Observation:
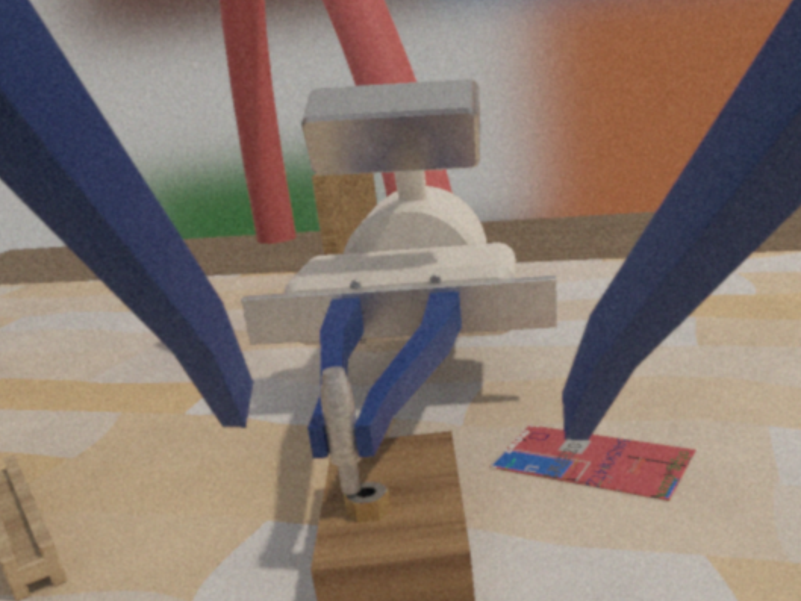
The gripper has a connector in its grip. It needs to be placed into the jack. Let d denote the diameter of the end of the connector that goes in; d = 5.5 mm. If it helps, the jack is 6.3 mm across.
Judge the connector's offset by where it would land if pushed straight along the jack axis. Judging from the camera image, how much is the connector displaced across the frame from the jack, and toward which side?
4.2 mm toward the left
